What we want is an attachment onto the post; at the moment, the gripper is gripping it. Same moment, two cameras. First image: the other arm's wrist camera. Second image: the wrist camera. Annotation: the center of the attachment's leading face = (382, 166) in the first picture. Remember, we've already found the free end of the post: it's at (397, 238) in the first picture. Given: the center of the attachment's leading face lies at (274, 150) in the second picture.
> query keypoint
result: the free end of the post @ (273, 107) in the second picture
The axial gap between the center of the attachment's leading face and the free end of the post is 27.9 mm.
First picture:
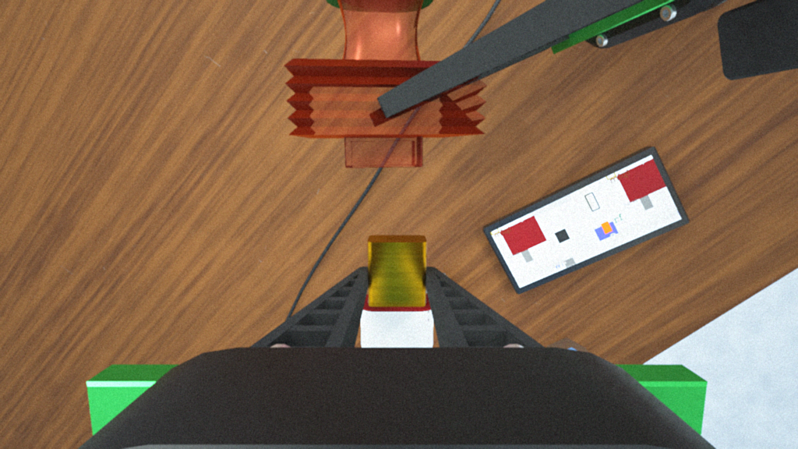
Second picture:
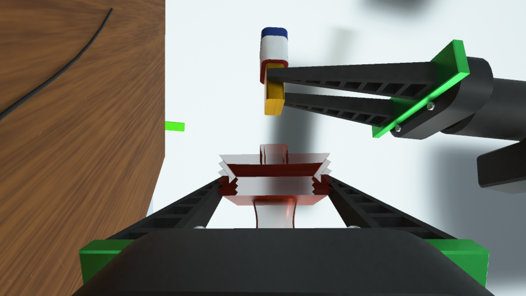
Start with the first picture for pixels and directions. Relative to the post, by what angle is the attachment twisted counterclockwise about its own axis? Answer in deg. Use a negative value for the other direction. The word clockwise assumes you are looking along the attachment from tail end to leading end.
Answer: +6
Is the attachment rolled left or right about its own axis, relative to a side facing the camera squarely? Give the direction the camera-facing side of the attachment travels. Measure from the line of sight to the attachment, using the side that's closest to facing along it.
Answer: Right
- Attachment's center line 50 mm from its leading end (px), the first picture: (380, 19)
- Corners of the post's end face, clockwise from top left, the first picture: (369, 235), (424, 235), (427, 242), (366, 242)
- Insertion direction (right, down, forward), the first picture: [0.00, 0.98, 0.21]
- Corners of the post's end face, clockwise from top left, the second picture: (266, 98), (285, 99), (280, 115), (264, 115)
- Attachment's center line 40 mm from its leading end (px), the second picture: (275, 215)
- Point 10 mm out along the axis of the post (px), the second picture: (274, 121)
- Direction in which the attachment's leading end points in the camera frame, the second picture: [0.00, -0.95, 0.31]
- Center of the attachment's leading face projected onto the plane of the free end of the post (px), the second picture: (273, 111)
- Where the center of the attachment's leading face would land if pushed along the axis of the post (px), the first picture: (383, 238)
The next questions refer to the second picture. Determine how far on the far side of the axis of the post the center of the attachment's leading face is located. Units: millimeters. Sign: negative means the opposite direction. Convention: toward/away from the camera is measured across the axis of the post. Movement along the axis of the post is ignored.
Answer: +5.3
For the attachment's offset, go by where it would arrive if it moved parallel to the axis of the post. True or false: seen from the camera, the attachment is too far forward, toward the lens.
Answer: False
